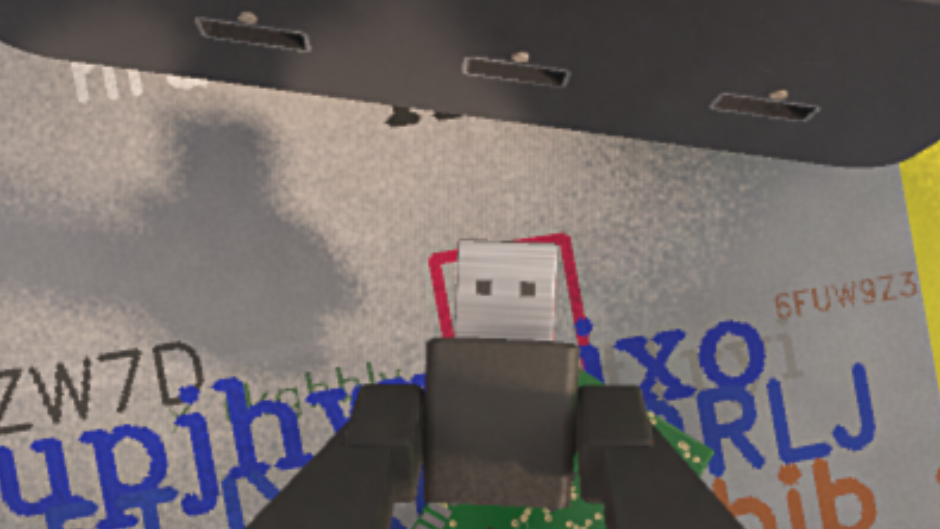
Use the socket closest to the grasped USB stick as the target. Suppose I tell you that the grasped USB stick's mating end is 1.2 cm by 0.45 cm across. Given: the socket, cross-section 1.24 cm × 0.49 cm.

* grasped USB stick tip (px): [507, 243]
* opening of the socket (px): [516, 72]
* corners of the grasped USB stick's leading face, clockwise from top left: [457, 238], [557, 242], [556, 248], [459, 243]
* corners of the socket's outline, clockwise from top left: [468, 57], [567, 71], [561, 86], [466, 72]
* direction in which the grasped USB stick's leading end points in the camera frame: [0.04, -1.00, -0.06]
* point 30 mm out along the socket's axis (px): [492, 307]
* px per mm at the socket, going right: 7.9
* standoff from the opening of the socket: 23 mm
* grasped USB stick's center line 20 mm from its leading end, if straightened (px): [491, 405]
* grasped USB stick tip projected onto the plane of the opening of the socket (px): [526, 61]
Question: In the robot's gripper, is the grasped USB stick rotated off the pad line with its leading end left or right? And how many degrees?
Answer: right, 2°
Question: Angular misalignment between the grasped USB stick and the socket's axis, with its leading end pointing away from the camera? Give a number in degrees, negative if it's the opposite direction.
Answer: -4
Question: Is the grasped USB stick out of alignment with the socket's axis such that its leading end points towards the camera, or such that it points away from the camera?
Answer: towards
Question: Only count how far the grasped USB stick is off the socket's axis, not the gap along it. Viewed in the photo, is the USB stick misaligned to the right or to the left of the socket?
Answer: Right
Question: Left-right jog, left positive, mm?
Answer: 1 mm
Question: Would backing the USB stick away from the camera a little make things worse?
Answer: No
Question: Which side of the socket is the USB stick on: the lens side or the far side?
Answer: the lens side
